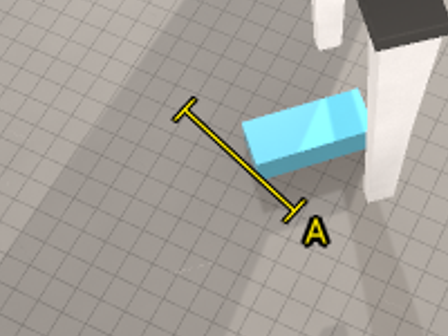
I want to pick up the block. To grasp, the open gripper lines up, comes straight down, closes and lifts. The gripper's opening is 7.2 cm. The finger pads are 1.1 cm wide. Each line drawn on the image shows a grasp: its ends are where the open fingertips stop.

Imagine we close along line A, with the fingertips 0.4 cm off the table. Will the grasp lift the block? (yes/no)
no
